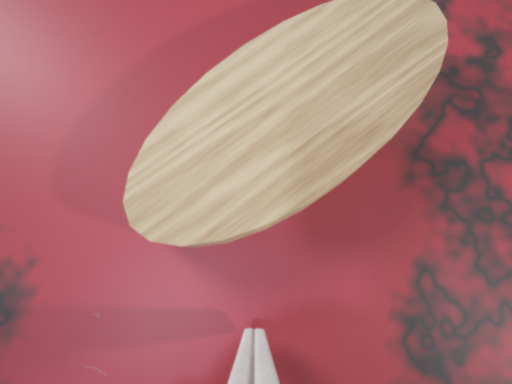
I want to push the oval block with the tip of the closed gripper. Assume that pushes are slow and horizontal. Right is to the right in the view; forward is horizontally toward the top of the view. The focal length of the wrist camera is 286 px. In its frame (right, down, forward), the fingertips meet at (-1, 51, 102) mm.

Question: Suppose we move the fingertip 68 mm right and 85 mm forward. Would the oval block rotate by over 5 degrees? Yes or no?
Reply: No

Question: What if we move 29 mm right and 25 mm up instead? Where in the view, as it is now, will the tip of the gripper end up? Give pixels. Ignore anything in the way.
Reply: (360, 360)

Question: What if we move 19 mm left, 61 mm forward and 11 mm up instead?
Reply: (201, 161)
